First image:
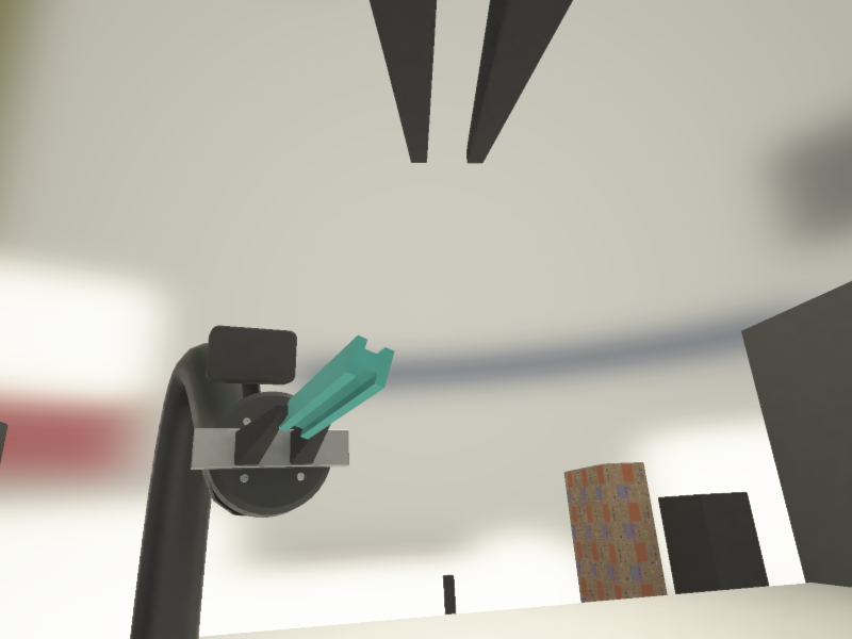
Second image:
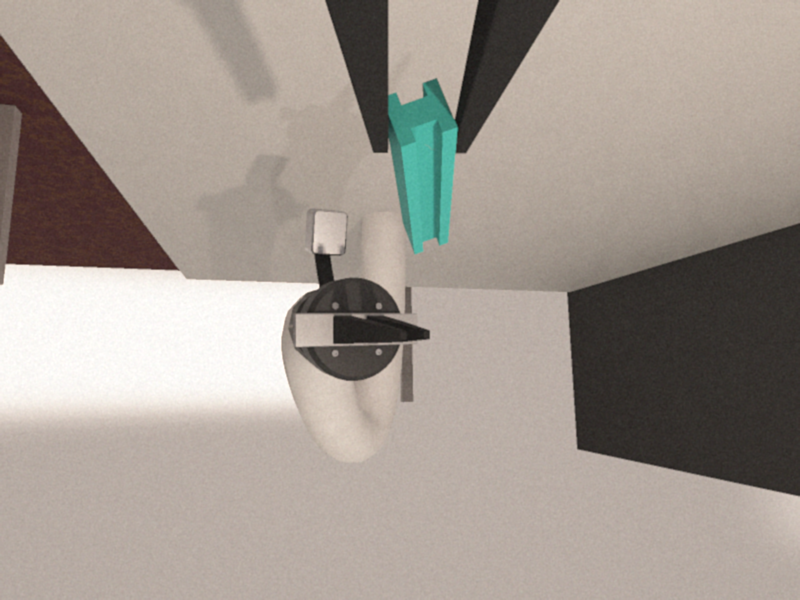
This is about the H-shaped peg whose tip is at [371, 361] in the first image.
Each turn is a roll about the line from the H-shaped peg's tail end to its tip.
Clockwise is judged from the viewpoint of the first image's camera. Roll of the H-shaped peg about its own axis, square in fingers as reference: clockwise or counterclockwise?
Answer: clockwise
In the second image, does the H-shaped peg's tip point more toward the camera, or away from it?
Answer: away
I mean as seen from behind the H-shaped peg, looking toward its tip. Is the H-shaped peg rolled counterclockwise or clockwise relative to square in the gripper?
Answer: counterclockwise
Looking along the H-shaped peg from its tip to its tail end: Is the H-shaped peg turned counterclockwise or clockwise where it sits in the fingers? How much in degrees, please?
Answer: clockwise, 19 degrees
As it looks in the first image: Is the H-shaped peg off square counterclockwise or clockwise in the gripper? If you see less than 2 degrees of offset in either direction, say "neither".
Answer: clockwise
